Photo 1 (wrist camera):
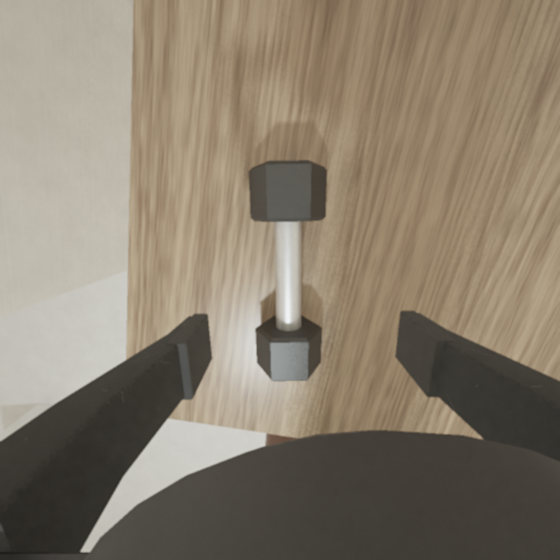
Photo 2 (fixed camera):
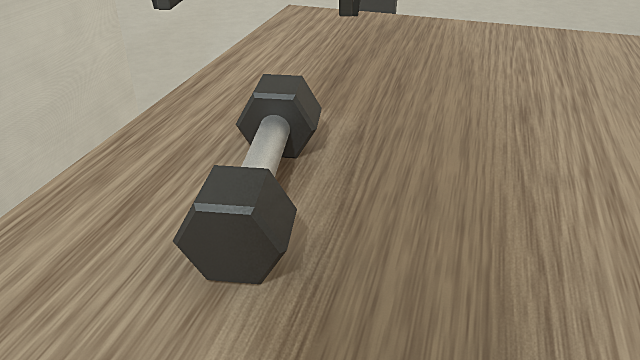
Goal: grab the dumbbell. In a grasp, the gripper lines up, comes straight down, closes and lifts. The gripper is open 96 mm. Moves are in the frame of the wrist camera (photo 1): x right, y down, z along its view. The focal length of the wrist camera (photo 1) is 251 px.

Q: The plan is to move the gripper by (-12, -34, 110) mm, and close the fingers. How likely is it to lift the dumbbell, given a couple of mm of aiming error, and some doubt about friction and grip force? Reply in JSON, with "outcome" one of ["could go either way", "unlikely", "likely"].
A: {"outcome": "likely"}

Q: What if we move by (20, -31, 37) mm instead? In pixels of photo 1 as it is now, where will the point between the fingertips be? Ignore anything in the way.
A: (328, 276)

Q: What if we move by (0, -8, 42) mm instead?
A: (297, 310)

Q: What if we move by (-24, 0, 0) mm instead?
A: (257, 335)

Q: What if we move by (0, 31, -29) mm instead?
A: (310, 429)

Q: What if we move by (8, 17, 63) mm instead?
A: (306, 340)

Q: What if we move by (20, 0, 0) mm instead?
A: (342, 335)

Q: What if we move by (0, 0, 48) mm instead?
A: (297, 320)

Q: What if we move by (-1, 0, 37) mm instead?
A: (297, 323)
